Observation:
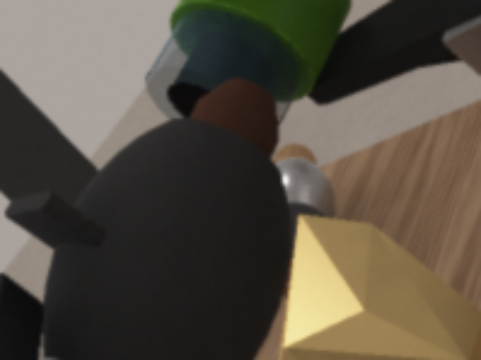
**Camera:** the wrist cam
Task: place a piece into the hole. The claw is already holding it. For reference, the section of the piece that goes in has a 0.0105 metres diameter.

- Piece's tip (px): [250, 94]
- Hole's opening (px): [206, 111]
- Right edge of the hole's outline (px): [244, 133]
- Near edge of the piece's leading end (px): [256, 84]
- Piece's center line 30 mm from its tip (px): [140, 327]
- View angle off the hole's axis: 65°

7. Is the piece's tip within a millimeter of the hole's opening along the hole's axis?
Yes
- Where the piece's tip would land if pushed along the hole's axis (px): [251, 92]

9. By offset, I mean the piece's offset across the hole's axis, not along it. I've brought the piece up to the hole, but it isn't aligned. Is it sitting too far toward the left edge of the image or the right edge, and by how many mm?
The right edge, 4 mm

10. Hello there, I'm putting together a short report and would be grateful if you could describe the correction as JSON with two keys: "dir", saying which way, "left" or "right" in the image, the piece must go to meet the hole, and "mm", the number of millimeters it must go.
{"dir": "left", "mm": 4}

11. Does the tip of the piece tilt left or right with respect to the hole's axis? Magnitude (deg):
Left, 3°

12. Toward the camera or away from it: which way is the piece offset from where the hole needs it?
Toward

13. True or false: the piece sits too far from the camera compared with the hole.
False
